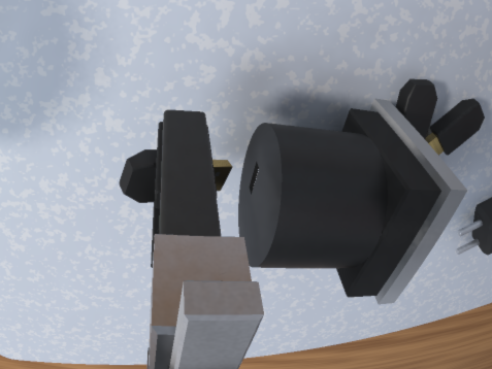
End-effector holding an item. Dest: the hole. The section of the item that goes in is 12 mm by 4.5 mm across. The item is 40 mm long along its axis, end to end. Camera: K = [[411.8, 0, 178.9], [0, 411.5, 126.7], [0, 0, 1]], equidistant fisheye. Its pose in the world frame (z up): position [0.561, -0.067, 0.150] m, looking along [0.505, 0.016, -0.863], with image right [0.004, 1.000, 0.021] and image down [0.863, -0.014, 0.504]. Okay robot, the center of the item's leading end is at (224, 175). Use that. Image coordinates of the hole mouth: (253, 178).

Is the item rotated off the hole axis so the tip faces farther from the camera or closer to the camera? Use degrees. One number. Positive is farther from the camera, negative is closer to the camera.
26
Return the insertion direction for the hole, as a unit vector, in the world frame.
[0.14, 0.99, 0.00]
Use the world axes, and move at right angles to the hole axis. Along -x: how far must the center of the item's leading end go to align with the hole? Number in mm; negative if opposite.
0.0
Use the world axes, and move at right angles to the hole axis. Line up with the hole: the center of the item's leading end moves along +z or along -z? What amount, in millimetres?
0.0 mm
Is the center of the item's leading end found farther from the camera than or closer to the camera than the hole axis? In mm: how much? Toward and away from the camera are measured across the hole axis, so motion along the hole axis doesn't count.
0.0 mm
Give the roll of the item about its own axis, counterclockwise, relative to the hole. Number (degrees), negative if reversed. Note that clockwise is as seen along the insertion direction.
-2
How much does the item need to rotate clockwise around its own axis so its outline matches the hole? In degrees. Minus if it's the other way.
-2
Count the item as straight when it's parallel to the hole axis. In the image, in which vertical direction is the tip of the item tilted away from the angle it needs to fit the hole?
Up
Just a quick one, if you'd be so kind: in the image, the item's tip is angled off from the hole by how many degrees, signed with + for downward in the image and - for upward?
-5°
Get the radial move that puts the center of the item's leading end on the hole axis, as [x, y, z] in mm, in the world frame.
[0.0, 0.0, 0.0]
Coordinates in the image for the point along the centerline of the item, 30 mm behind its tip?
(152, 176)
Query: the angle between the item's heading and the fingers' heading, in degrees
67°
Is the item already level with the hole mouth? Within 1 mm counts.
no
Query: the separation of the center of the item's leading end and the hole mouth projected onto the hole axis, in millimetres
11.6 mm
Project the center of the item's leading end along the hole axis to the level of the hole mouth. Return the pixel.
(253, 177)
